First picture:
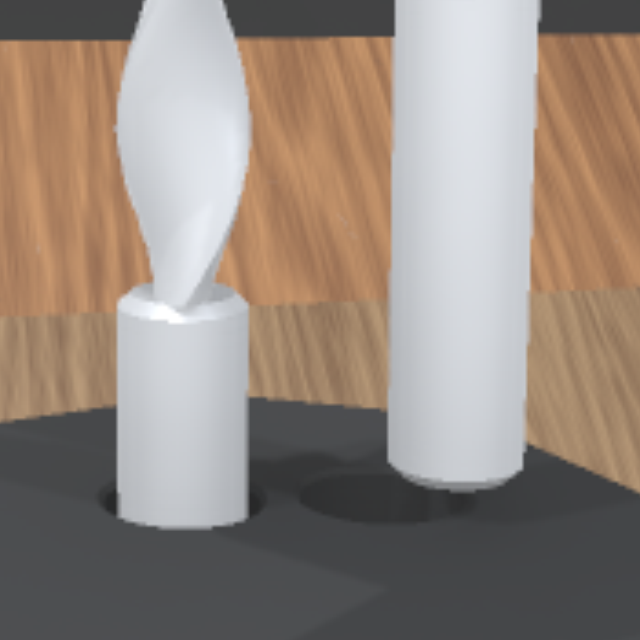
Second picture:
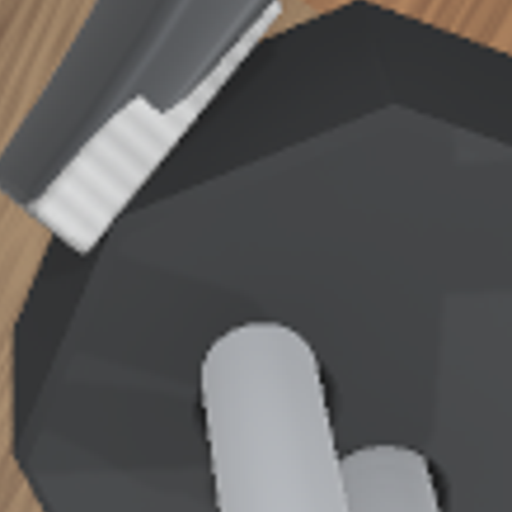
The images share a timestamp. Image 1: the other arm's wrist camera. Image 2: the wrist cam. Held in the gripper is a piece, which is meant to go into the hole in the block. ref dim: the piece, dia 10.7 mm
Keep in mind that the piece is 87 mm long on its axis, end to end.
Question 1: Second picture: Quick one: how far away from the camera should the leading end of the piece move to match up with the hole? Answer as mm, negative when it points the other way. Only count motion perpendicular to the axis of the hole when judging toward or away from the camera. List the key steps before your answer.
The second picture: leading end at (257, 368), hole at (266, 408)
The first picture: leading end at (454, 472), hole at (378, 493)
Let g be the gap along the axis, d the offset away from the second picture's camera, and s the offset to the right in the second picture
s ≈ -0.2 mm
In the second picture it looks -3.8 mm out along the axis: 0.53 g + 0.85 d = -3.8
In the first picture it looks 2.0 mm out along the axis: 0.94 g + 0.13 d - 0.31 s = 2.0
Solving: g = 2.9 mm, d = -6.3 mm
Final answer: 6.3
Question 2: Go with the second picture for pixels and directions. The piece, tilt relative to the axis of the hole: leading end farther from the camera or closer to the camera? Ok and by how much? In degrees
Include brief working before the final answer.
If it were straight, the piece would be seen about 31° from end-on
It's seen about 32° from end-on
Its back end leans 32 - 31 = 1° farther from the camera, so its leading end points closer to the camera
Final answer: Closer, 1 degree
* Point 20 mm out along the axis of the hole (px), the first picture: (385, 257)
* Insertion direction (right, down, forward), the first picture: [0.02, 0.97, 0.23]
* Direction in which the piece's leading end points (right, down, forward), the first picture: [0.03, 0.97, 0.22]
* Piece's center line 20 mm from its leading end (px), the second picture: (279, 490)
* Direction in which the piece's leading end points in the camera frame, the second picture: [-0.03, -0.61, 0.79]
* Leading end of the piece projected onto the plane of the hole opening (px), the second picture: (255, 351)
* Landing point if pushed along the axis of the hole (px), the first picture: (453, 507)
